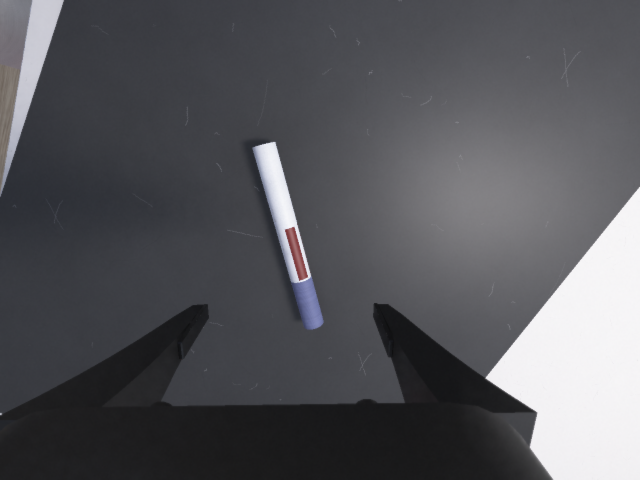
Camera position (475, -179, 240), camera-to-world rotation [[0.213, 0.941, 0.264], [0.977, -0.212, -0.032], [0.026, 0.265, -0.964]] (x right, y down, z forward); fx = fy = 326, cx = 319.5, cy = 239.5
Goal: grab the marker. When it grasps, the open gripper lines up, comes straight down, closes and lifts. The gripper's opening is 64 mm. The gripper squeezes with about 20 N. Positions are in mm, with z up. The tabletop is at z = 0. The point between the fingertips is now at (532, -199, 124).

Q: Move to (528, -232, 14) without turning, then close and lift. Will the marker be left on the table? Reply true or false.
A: true
